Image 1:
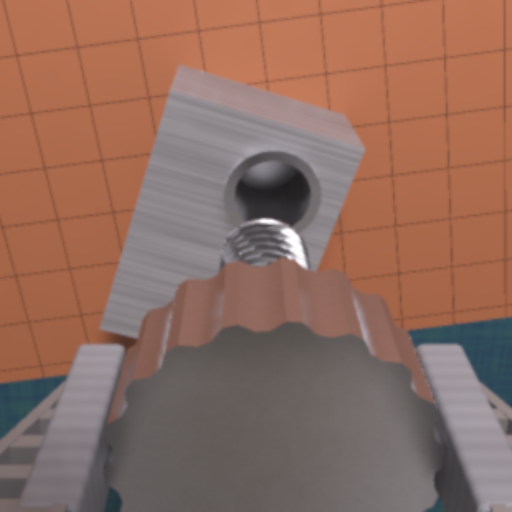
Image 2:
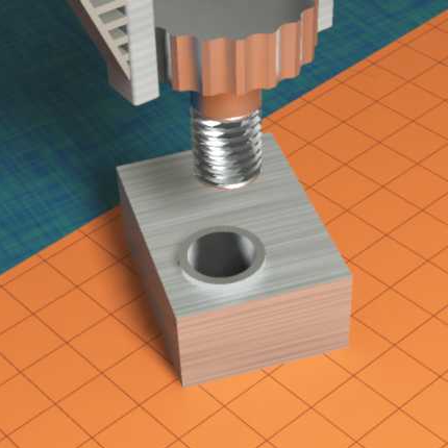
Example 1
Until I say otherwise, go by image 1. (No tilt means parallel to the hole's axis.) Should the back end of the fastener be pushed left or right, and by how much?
Right, 2°

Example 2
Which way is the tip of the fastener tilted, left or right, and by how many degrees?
Right, 2 degrees

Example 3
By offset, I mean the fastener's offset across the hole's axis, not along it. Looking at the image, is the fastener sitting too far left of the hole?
Yes
